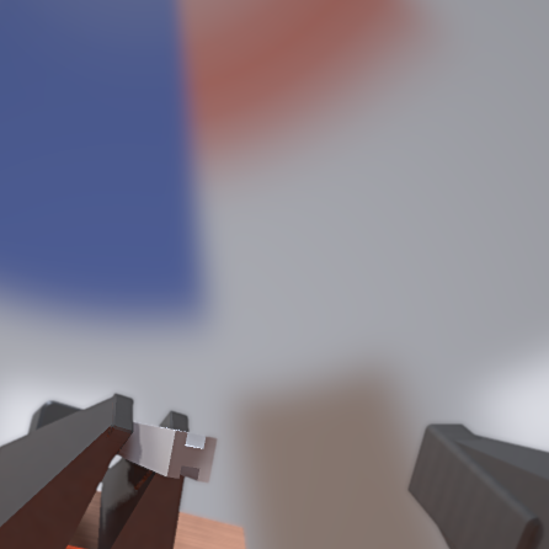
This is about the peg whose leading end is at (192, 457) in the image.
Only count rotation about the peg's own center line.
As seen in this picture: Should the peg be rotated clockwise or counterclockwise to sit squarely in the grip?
Clockwise
